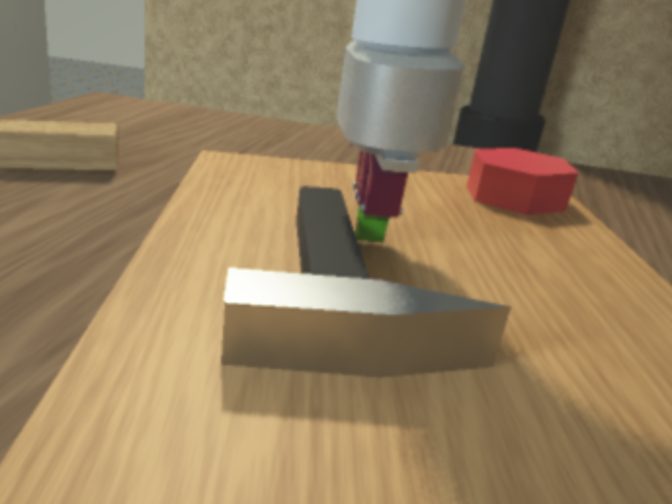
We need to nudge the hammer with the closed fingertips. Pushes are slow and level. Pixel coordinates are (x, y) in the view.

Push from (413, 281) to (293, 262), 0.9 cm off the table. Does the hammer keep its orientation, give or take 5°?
No.
